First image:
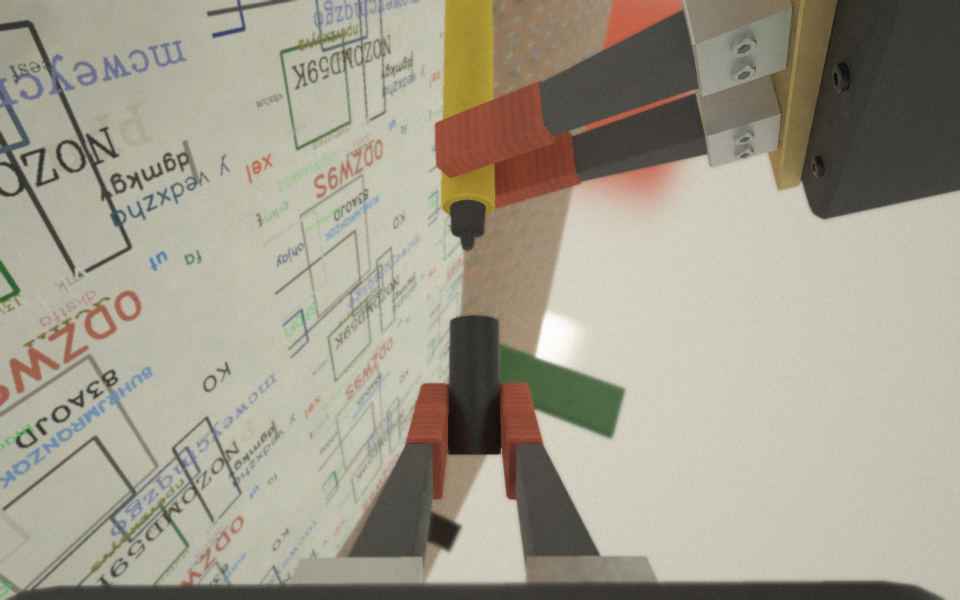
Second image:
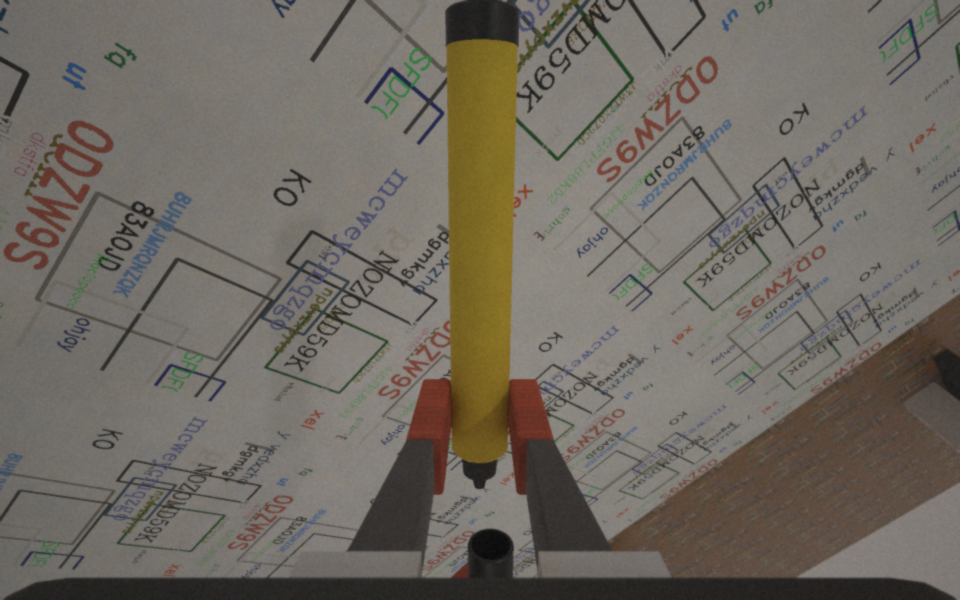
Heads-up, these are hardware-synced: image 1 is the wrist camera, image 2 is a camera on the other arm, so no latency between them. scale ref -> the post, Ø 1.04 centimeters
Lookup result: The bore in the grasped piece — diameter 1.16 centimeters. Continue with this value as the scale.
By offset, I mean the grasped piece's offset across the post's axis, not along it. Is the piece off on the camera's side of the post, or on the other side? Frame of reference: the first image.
the other side
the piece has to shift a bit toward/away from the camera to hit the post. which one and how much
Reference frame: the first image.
toward, 2.9 mm
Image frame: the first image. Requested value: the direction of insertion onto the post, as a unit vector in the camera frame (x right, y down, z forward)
[0.00, -0.96, 0.28]
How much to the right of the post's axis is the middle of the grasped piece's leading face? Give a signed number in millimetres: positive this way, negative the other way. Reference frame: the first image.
1.9
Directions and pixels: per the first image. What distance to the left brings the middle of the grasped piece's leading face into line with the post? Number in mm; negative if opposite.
1.9
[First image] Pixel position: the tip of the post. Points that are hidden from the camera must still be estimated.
(467, 248)
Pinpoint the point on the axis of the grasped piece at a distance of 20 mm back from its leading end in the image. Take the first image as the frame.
(474, 394)
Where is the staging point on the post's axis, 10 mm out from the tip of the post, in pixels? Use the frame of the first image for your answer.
(467, 282)
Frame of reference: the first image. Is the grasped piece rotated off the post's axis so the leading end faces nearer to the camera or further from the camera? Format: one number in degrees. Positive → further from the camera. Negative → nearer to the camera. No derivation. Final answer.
0
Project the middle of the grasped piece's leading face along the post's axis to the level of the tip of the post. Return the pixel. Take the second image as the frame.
(491, 486)
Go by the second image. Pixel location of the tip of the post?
(479, 485)
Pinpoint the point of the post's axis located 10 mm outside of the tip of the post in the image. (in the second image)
(479, 514)
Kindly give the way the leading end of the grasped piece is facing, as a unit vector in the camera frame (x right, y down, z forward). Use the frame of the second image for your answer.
[0.01, -0.96, -0.28]
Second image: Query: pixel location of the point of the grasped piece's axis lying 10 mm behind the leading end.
(490, 571)
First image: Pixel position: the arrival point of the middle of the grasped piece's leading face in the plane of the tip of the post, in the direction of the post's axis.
(474, 252)
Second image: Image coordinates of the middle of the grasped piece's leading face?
(490, 544)
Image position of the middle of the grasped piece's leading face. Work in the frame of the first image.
(474, 321)
